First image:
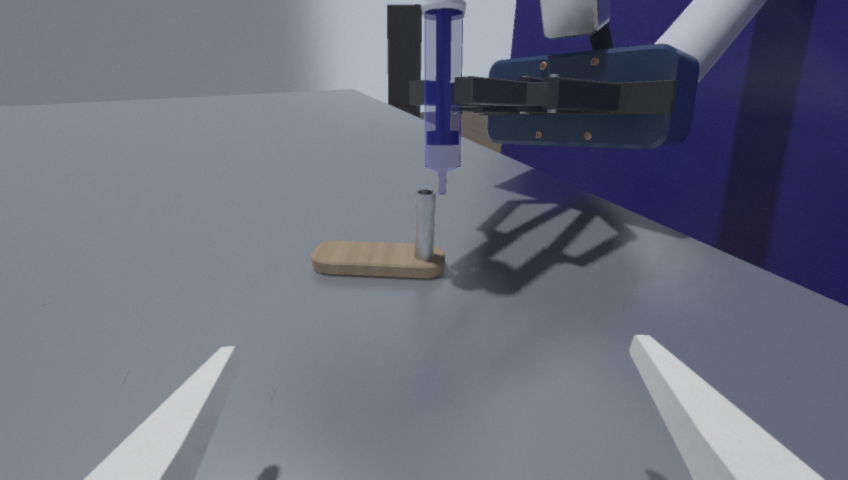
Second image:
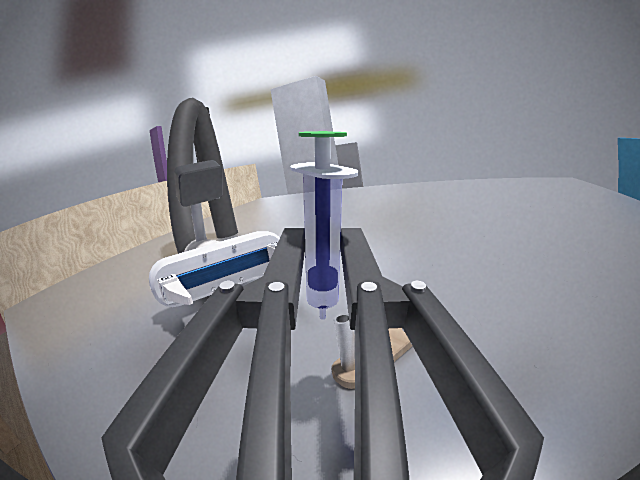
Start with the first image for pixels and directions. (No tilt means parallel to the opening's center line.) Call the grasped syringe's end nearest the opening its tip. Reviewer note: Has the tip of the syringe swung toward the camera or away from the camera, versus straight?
The tip has swung 12° toward the camera.

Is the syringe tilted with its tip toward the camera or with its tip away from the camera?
It's tilted 12° with its tip toward the camera.

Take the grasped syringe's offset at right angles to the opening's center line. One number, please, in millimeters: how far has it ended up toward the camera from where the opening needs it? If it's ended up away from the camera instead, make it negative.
+7.0 mm

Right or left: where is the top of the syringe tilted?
left

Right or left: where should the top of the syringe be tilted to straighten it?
right

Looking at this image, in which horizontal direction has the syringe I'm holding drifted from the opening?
To the right.

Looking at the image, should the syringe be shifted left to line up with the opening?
Yes
